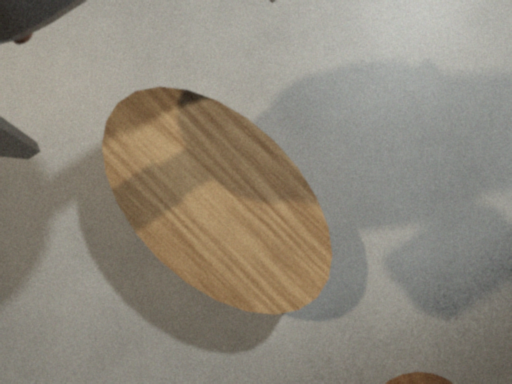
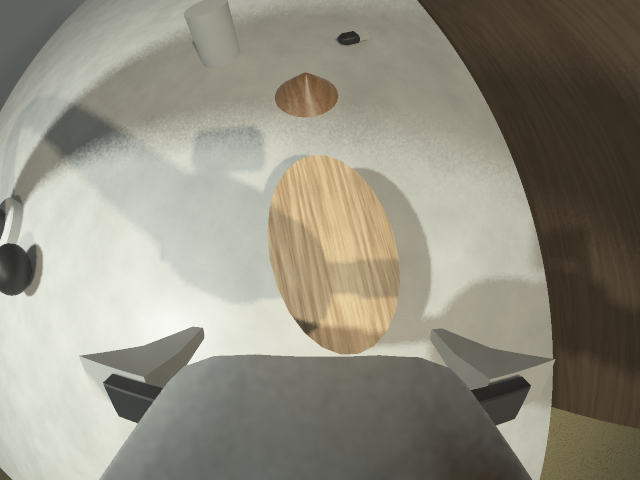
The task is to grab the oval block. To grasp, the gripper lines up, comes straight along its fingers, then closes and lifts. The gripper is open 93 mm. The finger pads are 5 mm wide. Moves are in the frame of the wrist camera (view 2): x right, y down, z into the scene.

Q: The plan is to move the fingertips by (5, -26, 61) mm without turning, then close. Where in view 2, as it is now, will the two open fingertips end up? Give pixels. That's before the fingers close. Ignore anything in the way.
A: (250, 259) and (401, 260)

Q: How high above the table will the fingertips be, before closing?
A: 22 mm

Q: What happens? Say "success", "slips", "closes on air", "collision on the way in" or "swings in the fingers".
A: success

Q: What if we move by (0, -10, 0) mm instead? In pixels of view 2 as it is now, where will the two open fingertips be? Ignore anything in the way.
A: (201, 310) and (432, 311)

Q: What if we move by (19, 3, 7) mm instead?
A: (251, 336) and (460, 330)

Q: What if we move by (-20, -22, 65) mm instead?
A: (214, 264) and (360, 267)

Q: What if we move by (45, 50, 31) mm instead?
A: (316, 400) and (468, 384)

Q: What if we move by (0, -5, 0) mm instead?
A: (202, 320) and (431, 322)

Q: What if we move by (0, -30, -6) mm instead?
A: (192, 260) and (441, 262)

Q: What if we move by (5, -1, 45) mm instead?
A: (244, 304) and (408, 305)

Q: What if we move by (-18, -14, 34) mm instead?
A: (198, 284) and (374, 288)
